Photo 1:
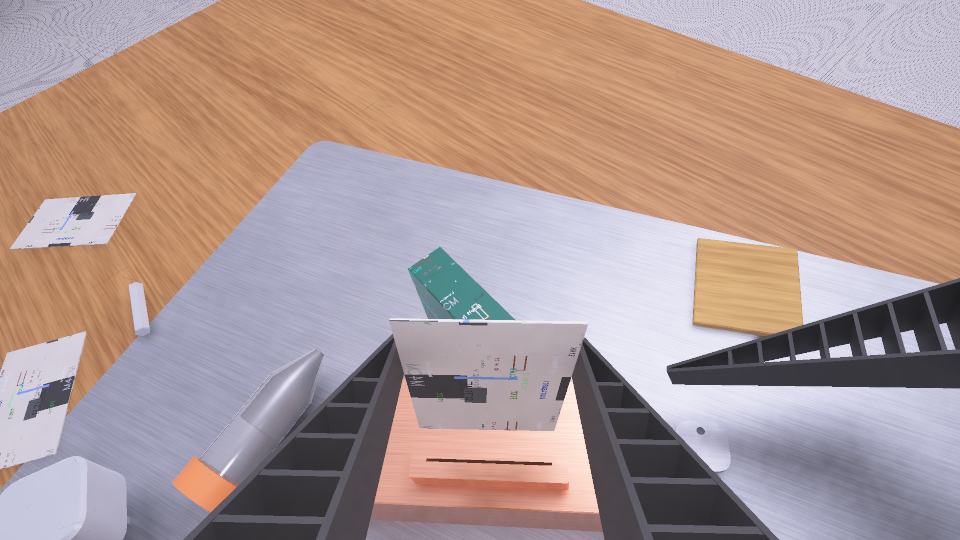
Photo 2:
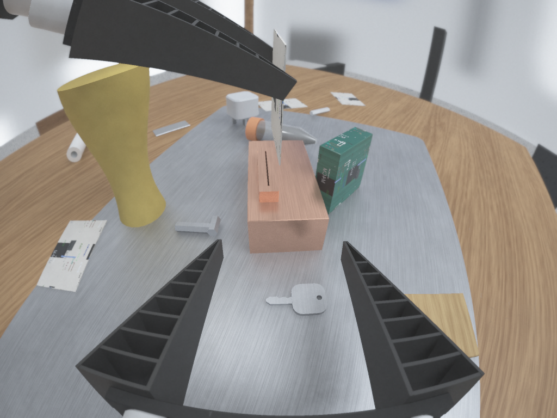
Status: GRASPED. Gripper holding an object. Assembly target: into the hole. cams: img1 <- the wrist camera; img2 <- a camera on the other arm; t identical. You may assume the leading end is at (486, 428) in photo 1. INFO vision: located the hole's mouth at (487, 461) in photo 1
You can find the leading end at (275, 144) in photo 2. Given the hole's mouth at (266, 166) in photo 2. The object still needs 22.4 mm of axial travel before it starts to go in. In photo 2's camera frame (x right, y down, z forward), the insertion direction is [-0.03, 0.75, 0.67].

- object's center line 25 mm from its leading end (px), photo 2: (276, 116)
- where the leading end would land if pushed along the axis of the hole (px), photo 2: (274, 167)
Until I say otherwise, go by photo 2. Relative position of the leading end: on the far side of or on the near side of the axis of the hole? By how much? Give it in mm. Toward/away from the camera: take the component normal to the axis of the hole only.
1.4 mm to the near side
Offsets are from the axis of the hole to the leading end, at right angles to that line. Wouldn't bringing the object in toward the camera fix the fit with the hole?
No
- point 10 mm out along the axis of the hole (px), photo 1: (485, 454)
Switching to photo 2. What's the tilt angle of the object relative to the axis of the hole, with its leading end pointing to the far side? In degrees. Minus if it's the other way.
7
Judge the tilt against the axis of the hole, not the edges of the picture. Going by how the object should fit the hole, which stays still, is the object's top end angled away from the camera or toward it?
The top end is angled 7 degrees toward the camera.
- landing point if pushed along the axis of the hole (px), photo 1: (493, 447)
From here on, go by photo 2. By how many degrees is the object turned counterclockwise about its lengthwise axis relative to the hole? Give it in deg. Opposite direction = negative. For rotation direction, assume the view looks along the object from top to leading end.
3
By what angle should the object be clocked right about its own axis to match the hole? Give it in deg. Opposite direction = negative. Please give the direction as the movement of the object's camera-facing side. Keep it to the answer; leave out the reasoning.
-3
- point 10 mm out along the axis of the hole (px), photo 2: (267, 156)
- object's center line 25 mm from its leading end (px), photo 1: (487, 405)
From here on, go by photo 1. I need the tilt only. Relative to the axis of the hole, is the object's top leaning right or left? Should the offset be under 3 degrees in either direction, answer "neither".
right
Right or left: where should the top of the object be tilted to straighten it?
left
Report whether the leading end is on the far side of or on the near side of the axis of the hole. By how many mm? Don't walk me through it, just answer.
5.1 mm to the far side
